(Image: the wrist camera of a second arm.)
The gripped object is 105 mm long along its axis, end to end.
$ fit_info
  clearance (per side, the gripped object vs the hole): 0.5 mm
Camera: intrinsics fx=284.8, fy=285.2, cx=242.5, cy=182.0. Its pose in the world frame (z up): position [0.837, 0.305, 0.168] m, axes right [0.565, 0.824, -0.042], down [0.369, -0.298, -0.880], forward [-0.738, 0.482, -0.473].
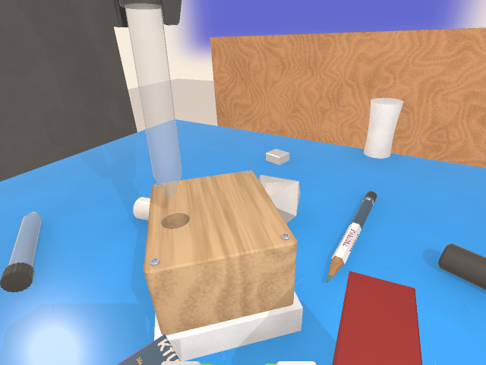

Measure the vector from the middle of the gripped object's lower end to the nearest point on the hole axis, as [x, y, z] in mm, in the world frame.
[0.0, 0.0, 0.0]
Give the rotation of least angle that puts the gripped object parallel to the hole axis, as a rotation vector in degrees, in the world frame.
[3, 3, 0]
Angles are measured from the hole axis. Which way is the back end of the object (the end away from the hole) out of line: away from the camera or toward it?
Away from the camera
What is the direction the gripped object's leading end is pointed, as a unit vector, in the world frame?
[0.05, -0.05, -1.00]
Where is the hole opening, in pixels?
[175, 219]
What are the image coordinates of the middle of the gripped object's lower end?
[171, 196]
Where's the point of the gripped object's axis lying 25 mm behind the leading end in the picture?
[165, 155]
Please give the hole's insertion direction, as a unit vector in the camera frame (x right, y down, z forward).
[0.04, 0.88, 0.47]
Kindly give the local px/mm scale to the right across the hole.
1.7
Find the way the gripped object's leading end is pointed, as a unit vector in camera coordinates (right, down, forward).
[0.03, 0.91, 0.41]
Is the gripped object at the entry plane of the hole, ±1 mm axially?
no
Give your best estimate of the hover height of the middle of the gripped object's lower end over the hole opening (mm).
16.1 mm
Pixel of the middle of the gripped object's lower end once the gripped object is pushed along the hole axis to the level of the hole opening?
[175, 219]
